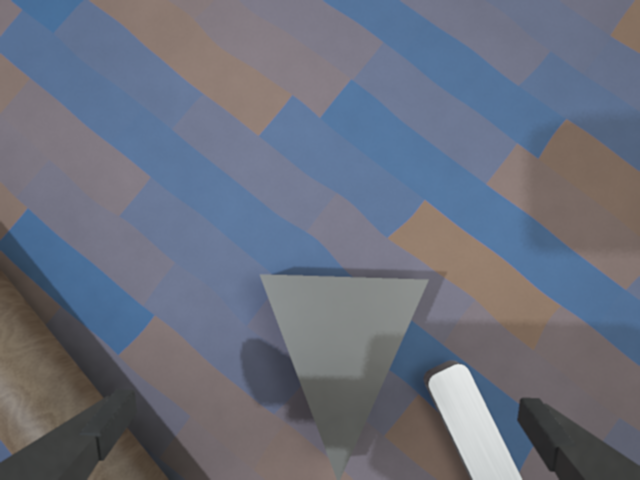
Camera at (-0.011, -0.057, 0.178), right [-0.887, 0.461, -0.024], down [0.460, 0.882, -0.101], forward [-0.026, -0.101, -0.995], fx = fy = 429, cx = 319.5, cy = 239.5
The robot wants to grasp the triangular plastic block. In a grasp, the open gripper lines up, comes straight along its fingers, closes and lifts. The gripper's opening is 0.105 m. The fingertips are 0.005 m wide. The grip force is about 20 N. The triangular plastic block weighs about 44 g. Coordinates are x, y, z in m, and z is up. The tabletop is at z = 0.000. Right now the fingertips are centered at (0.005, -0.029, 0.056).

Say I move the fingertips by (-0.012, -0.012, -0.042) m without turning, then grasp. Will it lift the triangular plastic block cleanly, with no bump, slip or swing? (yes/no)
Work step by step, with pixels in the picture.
Open fingertips: (201, 327) and (480, 331)
Their height above the table: 0.013 m
Way in: clear.
The fingers overlap it by 0.010 m from their tips.
Width at the pads: 0.045 m
Once gripped, the pads press on it about 25° from head-on.
Weight: about 44 g
Center of mass: (341, 339)
The pads can hold that.
Answer: yes
